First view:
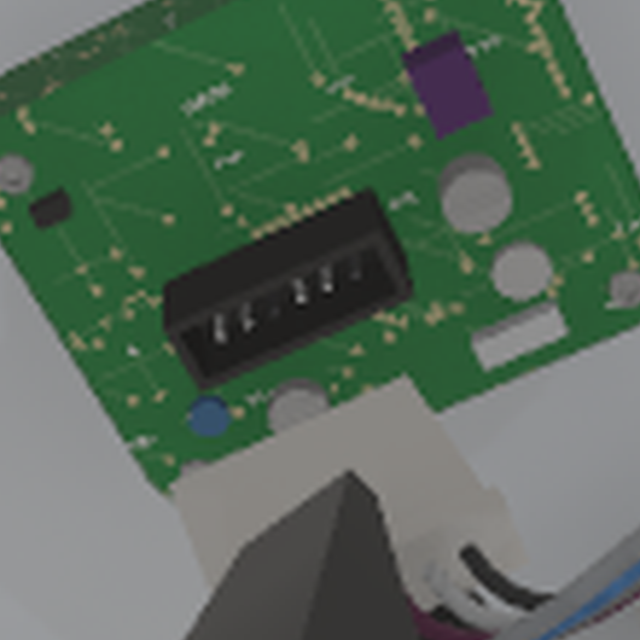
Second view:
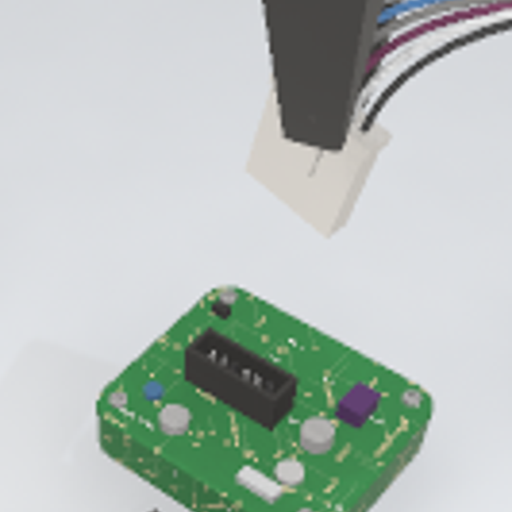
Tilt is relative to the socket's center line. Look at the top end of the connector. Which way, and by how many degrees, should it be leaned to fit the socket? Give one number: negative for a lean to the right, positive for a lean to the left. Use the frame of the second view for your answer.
+9.9°

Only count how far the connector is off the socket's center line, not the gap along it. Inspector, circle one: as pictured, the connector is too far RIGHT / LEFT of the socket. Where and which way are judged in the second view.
Right

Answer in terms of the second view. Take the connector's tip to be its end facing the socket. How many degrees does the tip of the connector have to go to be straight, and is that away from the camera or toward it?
6.2°, toward the camera

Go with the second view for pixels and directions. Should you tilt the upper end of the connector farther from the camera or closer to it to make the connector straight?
farther

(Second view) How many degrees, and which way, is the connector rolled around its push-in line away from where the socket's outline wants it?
5.5° clockwise.

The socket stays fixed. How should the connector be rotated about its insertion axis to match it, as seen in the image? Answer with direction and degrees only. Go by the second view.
counterclockwise 5.5 degrees

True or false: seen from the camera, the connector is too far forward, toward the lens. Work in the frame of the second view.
False

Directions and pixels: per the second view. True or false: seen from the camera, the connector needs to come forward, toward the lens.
True

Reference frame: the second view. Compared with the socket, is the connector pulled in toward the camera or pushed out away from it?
Pushed out

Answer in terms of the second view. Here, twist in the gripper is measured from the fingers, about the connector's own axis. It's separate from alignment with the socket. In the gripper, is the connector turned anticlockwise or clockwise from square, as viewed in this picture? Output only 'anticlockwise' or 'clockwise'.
clockwise
